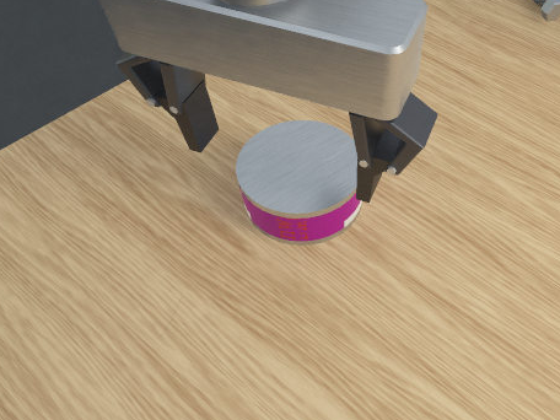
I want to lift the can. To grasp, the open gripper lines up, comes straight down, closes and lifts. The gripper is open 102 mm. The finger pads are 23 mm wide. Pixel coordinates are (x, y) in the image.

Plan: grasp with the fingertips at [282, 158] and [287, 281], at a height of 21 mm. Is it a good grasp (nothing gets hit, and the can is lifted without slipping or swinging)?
No.
